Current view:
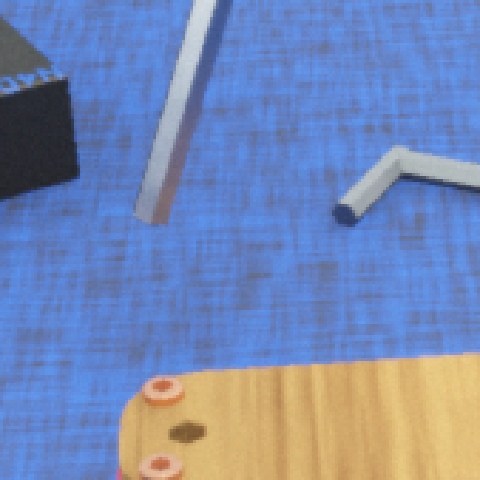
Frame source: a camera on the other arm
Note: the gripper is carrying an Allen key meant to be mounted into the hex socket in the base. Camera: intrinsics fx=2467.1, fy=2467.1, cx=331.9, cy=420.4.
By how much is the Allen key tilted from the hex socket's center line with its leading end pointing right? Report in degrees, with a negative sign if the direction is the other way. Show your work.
Leading end at [150, 217]
20 mm back along its center line: [191, 72]
If it were straight, that would be at [134, 67]
The difference has a component of 56.7 px right
At about 8.54 px/mm, that's 56.7 / 8.54 = 6.6 mm
Its tail end leans asin(6.6 / 20) = 19° that way, so its leading end points left
So: -19

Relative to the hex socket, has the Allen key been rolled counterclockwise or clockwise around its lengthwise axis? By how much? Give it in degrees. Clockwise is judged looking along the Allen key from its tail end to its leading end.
Can't tell exactly from this view: probably between 27° clockwise and 5° counterclockwise. I'd look again from closer, or from another side.

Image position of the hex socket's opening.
[187, 431]

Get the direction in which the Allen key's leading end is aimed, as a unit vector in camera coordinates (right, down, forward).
[-0.28, 0.80, 0.52]

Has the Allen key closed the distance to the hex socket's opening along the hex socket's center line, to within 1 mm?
No

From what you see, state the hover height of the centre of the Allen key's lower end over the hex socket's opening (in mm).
30.3 mm

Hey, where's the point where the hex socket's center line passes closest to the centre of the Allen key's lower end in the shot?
[166, 223]

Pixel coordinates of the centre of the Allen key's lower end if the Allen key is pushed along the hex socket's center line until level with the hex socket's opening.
[171, 424]
